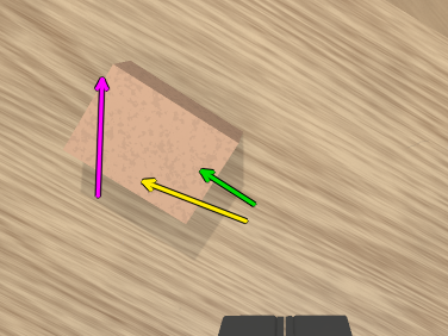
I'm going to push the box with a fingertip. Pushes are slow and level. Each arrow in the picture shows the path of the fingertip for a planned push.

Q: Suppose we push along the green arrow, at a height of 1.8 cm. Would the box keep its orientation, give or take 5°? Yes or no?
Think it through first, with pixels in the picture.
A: The push goes from [253, 204] to [202, 171].
In the picture, it goes mostly left.
The center of mass is at [157, 140].
The push's line passes through the center of mass.
Pushing left, through the center of mass, slides it with almost no turn.
Answer: Yes
